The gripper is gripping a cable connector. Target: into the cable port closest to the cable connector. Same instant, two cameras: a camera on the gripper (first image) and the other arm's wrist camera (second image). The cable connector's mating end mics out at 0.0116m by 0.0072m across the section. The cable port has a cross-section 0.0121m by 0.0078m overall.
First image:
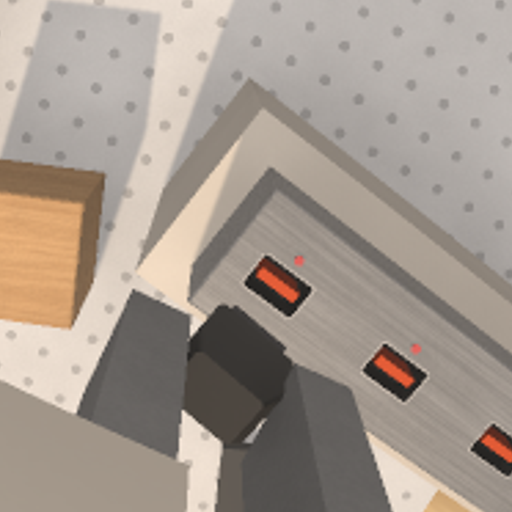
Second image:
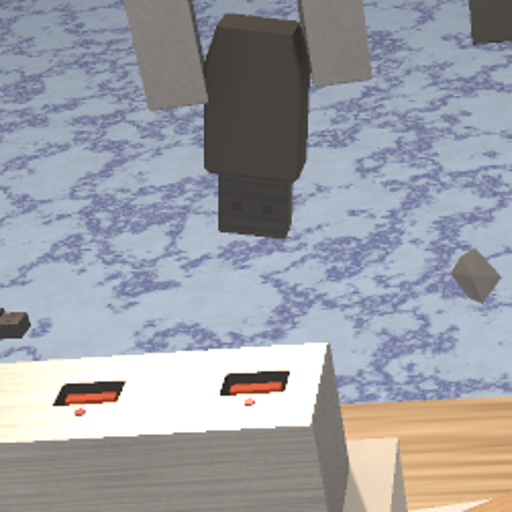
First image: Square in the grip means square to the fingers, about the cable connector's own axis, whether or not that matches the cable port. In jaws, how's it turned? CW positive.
+13°

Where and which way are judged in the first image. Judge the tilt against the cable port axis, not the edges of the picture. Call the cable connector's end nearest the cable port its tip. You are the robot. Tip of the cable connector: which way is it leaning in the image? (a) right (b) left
a

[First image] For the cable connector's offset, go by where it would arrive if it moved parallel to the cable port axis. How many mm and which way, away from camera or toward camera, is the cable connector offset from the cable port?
0.9 mm away from the camera.

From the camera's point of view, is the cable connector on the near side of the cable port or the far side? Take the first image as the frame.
The far side.

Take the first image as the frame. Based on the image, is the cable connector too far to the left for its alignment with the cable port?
Yes

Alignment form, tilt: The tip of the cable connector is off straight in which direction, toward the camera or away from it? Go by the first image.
The tip is off straight by 7° away from the camera.

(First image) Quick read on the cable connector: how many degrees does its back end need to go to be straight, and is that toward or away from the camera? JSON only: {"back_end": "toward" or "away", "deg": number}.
{"back_end": "away", "deg": 7}

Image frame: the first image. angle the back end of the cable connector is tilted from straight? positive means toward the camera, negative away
+7°
